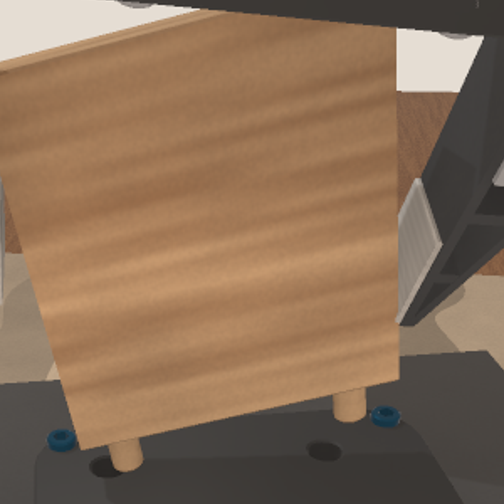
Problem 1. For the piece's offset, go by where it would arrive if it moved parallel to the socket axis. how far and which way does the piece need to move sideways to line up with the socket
4 mm left

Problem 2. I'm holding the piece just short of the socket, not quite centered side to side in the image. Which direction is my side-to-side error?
Rightward.

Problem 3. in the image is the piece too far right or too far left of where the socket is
too far right

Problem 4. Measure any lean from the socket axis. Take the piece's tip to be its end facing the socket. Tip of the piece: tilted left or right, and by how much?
Right by 11°

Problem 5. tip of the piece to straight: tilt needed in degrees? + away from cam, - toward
+2°
